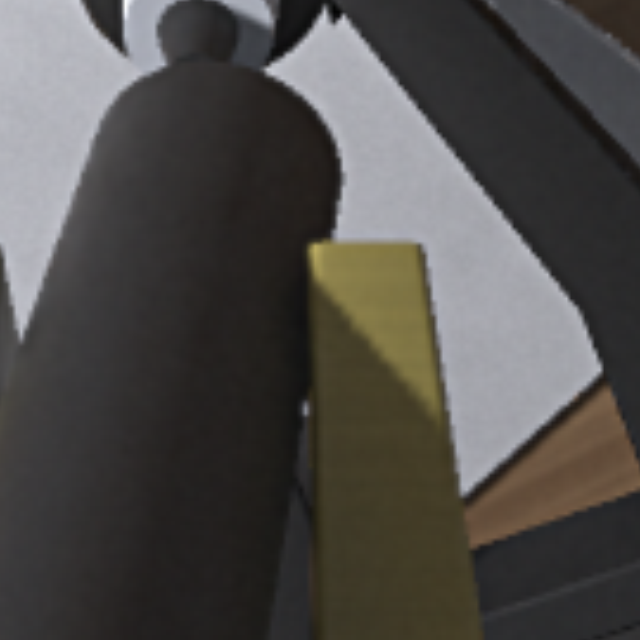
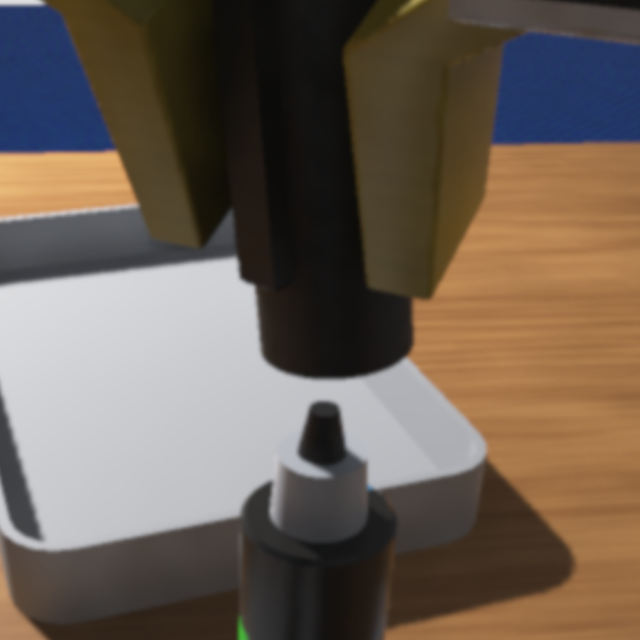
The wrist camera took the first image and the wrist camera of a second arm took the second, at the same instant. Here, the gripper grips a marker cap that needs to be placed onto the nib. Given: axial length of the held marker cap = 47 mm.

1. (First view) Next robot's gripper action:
Swing the marker cap's back end 7° right, pivoting on its leading end. Move the marker cap 1.7 mm left and 1.4 mm to the near side. Then guide it straight on.
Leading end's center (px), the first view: (217, 168)
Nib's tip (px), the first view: (195, 75)
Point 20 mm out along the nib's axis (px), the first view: (182, 259)
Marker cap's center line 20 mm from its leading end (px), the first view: (164, 374)
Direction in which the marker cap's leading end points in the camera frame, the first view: [0.11, -0.52, 0.85]
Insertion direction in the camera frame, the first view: [0.00, -0.52, 0.85]
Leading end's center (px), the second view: (336, 347)
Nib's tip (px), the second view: (324, 408)
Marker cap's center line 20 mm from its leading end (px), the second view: (326, 145)
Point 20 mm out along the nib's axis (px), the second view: (334, 229)
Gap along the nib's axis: 8.4 mm
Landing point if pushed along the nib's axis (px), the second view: (332, 418)
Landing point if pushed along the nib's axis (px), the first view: (221, 96)

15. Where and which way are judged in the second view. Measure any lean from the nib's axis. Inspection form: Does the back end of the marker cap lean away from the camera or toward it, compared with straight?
The back end leans 3° away from the camera.

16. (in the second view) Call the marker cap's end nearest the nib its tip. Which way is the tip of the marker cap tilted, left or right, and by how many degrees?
Right, 6 degrees

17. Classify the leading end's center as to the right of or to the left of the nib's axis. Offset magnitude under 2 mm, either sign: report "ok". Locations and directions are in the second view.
ok
